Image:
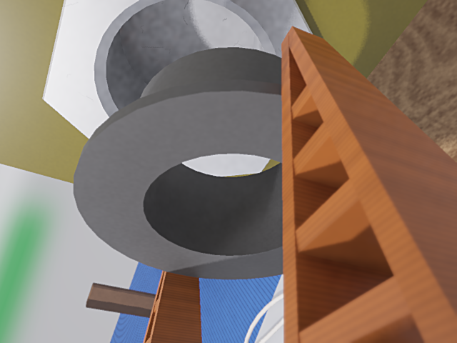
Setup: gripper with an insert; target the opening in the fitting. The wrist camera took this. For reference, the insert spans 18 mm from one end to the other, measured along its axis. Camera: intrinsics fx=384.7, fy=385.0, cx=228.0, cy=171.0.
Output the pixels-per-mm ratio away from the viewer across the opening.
4.3
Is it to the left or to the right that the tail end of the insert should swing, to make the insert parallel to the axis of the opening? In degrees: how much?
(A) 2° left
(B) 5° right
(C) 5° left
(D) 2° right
B
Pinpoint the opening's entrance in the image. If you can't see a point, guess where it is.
(188, 86)
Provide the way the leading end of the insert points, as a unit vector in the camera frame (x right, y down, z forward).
[0.00, -0.76, 0.65]
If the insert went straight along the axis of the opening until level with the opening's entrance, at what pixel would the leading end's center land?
(224, 87)
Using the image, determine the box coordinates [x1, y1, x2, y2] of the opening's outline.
[105, 1, 268, 150]
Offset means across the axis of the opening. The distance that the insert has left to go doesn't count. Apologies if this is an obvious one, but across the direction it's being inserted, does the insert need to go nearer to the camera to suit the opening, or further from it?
nearer
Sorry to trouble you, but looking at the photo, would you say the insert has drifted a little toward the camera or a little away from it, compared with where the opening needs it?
away
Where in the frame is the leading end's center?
(230, 130)
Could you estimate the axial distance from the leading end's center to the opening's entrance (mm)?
16.0
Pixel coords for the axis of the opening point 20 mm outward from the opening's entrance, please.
(189, 142)
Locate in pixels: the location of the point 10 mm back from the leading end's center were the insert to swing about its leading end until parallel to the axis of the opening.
(236, 165)
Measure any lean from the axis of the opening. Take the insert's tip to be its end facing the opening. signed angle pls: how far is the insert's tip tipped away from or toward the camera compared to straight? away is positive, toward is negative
-8°
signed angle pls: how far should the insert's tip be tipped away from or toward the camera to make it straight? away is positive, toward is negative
+8°
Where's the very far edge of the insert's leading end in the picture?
(233, 188)
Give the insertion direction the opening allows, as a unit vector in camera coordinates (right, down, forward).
[-0.08, -0.65, 0.75]
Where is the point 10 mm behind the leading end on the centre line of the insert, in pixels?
(231, 172)
